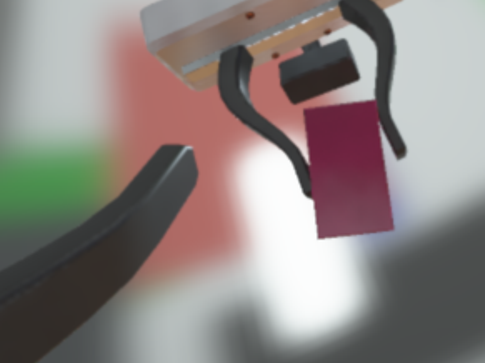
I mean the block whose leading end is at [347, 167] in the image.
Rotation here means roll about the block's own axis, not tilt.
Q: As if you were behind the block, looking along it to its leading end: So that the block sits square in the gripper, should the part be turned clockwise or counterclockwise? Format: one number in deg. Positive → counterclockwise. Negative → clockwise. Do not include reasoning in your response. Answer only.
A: -17
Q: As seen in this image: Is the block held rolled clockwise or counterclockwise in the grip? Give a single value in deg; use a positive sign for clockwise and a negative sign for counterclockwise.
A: 17
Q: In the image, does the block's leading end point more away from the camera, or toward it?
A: Toward
